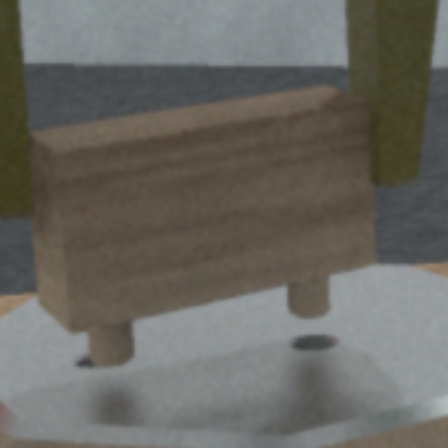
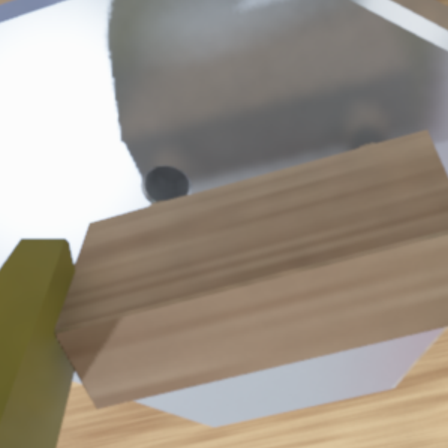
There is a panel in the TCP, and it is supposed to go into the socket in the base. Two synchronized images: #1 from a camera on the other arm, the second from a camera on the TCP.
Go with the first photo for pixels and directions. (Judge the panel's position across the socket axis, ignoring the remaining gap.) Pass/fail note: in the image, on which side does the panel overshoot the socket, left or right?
Right
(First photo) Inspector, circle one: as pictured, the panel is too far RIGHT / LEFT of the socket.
Right
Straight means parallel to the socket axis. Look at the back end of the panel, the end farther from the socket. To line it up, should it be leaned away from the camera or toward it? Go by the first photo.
Away
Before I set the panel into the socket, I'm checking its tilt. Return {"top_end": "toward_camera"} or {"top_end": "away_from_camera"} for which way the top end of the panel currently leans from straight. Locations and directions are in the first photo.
{"top_end": "toward_camera"}
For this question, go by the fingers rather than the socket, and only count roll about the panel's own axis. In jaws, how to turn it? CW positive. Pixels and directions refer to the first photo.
+16°
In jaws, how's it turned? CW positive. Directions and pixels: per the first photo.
-16°
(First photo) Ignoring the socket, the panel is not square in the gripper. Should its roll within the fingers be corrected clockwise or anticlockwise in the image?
Clockwise
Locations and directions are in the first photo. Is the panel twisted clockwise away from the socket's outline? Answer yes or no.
No
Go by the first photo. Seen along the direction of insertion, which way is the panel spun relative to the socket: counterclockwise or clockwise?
It's spun counterclockwise.
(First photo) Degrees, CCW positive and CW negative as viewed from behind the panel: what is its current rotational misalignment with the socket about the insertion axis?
21°
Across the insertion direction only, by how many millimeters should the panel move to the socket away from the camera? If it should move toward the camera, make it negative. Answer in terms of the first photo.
+2.9 mm
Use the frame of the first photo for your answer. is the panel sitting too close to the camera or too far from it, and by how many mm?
too close to the camera, 2.9 mm
